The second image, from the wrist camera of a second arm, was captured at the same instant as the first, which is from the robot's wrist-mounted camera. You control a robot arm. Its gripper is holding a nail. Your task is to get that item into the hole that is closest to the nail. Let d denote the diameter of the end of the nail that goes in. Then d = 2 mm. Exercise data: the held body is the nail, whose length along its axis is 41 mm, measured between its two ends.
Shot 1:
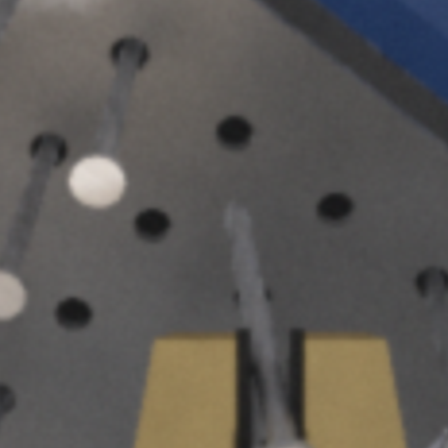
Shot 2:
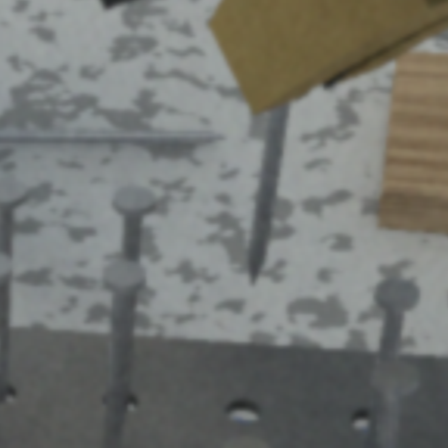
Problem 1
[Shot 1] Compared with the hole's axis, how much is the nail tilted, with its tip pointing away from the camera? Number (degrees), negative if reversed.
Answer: +4
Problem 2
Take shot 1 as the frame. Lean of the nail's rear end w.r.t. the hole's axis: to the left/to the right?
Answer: right
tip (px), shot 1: [233, 200]
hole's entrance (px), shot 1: [234, 133]
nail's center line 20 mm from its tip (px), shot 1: [255, 310]
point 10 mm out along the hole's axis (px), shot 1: [231, 179]
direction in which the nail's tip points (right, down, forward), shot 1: [-0.11, -0.20, 0.97]
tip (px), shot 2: [252, 284]
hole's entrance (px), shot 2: [243, 410]
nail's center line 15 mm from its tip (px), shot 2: [272, 157]
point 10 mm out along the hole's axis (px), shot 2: [251, 337]
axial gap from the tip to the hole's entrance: 16 mm
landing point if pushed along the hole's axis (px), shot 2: [239, 404]
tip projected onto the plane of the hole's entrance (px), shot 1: [237, 123]
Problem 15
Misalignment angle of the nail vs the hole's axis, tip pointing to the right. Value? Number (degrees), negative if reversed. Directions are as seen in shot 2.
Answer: -2
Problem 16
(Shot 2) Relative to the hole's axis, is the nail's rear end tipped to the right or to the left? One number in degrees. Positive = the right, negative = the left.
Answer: +2
